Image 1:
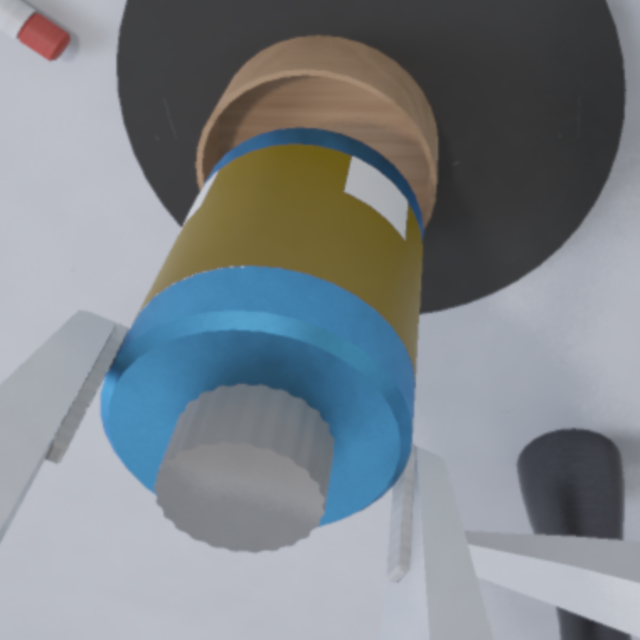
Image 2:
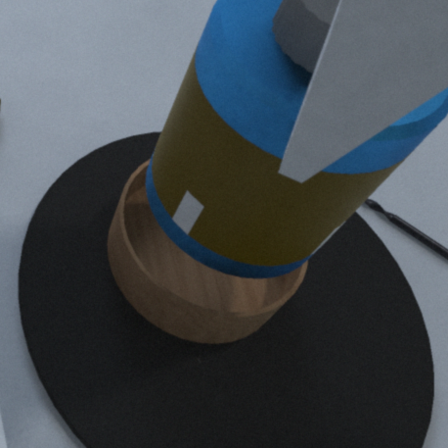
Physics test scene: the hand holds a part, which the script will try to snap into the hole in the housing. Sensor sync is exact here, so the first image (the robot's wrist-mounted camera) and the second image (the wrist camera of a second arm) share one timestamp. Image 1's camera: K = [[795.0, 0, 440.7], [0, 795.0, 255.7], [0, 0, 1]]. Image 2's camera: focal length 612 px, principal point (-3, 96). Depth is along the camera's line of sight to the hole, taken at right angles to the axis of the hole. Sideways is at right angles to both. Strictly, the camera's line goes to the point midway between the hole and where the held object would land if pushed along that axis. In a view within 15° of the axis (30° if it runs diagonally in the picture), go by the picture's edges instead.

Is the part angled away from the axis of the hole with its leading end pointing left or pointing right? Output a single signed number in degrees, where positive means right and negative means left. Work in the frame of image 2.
0
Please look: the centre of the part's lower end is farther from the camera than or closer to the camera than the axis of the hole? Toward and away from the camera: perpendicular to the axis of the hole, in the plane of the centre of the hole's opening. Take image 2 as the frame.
Closer
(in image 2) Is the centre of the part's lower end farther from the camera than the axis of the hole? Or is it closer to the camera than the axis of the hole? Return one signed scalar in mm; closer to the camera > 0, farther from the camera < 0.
+2
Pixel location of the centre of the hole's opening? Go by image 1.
(317, 183)
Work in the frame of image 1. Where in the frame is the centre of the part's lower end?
(313, 224)
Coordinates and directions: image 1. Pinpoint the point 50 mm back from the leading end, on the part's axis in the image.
(274, 370)
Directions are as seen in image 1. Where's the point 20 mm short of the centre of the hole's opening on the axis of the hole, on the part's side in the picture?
(305, 226)
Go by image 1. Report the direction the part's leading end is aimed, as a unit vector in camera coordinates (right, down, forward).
[0.01, -0.56, 0.83]
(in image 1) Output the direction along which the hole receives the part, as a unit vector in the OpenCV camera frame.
[0.01, -0.57, 0.82]
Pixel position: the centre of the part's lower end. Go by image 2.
(229, 199)
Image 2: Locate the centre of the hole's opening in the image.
(212, 224)
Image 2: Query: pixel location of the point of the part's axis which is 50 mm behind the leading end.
(299, 91)
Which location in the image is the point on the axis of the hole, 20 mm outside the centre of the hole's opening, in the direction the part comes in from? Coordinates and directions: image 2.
(232, 192)
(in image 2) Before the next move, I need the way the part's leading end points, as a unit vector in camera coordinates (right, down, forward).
[-0.04, 0.65, 0.76]
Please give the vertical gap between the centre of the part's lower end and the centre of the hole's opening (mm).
18 mm
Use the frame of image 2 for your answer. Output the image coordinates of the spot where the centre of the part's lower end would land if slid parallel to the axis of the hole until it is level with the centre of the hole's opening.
(211, 229)
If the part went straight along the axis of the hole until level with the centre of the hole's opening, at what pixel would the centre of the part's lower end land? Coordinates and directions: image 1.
(324, 185)
